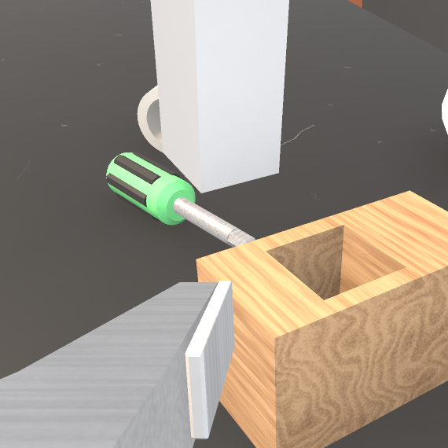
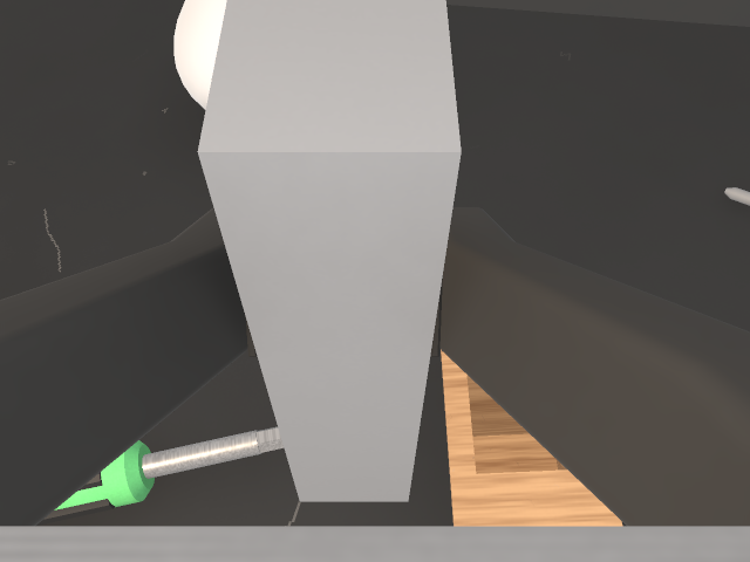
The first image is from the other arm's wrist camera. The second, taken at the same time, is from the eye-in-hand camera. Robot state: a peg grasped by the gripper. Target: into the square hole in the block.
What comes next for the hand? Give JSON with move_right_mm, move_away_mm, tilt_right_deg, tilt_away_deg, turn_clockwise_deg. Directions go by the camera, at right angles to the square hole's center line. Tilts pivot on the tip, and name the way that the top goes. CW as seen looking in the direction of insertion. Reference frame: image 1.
{"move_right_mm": 29.9, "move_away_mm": -28.2, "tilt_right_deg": -3, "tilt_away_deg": 6, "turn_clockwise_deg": 0}
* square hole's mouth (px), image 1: [334, 259]
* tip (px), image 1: [220, 162]
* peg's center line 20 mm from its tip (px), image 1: [219, 91]
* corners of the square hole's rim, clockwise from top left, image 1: [265, 251], [344, 224], [406, 267], [323, 300]
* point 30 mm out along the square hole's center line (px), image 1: [341, 145]
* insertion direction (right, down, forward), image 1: [-0.02, 0.80, 0.59]
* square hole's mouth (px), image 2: [524, 419]
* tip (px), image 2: [354, 449]
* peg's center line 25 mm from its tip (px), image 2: [352, 403]
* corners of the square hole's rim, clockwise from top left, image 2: [466, 375], [568, 369], [587, 468], [476, 473]
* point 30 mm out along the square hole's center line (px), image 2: [533, 363]
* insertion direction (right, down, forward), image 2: [0.11, 0.56, 0.82]
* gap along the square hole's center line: 0.0137 m
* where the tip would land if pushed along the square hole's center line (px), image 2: [362, 469]
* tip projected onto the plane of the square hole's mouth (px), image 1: [223, 207]
